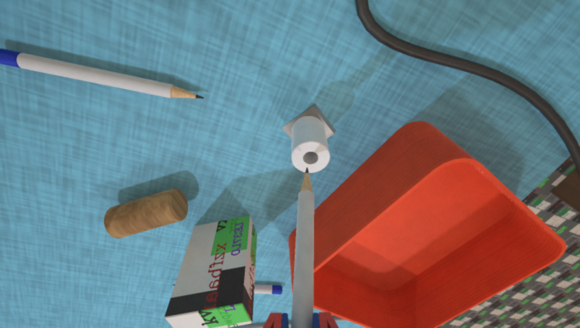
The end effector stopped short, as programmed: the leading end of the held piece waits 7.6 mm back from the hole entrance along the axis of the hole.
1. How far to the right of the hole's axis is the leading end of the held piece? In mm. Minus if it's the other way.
-2.4
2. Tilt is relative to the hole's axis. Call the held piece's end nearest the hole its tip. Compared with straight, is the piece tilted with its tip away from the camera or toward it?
It's tilted with its tip toward the camera.
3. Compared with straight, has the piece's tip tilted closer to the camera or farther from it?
Closer to the camera.
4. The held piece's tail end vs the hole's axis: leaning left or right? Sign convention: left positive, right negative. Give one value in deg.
5
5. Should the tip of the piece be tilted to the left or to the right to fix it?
The tip should be tilted to the left.
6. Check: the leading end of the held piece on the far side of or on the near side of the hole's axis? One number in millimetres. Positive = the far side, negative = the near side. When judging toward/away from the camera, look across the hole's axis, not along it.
1.0
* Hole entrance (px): (310, 158)
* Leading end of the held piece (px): (307, 167)
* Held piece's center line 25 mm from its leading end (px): (305, 207)
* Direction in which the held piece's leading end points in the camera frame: [0.06, -0.74, 0.67]
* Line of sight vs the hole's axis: 35 deg
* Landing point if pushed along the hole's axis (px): (306, 159)
